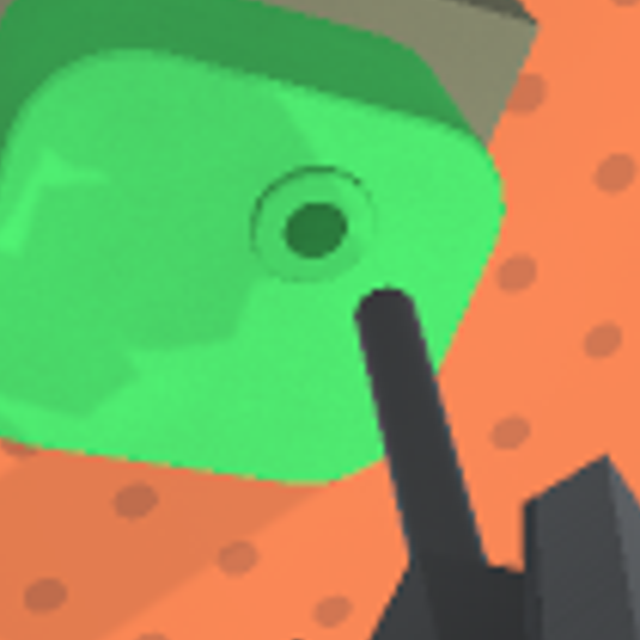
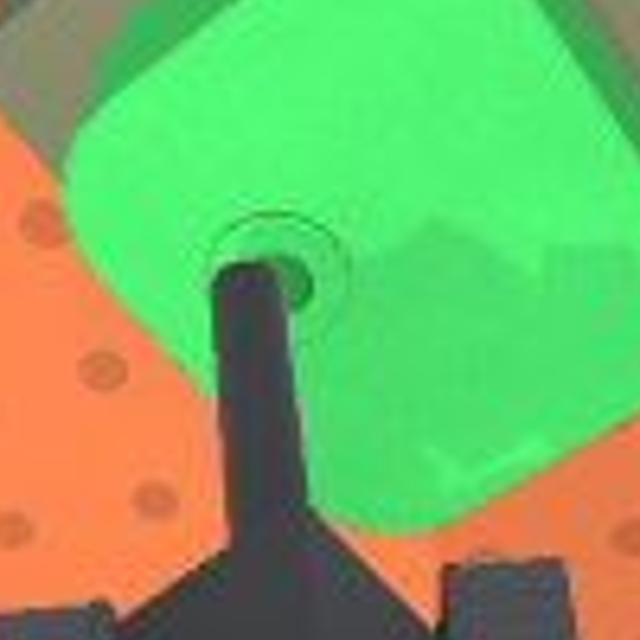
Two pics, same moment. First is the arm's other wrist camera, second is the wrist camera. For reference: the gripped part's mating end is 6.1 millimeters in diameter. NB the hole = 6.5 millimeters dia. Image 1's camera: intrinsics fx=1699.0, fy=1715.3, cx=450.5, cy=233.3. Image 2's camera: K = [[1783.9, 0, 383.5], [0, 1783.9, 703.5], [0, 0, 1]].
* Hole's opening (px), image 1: [315, 230]
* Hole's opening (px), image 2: [277, 285]
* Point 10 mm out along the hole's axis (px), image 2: [270, 342]
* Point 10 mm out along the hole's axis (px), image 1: [339, 282]
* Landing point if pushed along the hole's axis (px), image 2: [254, 230]
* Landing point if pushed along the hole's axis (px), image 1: [357, 254]
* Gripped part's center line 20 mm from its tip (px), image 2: [259, 427]
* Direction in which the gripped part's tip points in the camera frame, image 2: [-0.11, -0.68, 0.73]
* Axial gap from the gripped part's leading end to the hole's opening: 10.6 mm
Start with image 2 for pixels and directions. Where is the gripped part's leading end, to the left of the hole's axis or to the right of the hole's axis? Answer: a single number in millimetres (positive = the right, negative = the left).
-2.6
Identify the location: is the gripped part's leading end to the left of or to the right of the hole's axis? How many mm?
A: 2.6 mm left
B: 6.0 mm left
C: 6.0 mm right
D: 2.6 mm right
A
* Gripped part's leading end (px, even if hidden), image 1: [384, 310]
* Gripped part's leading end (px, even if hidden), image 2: [245, 289]
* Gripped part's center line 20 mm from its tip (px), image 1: [418, 443]
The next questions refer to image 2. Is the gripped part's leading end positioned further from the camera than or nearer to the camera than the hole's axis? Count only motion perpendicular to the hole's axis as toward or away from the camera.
Nearer
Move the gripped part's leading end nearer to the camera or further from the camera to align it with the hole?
Further
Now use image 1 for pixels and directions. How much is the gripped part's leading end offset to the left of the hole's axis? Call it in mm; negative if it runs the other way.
-2.7
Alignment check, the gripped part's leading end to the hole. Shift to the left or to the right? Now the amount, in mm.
Left, 2.7 mm
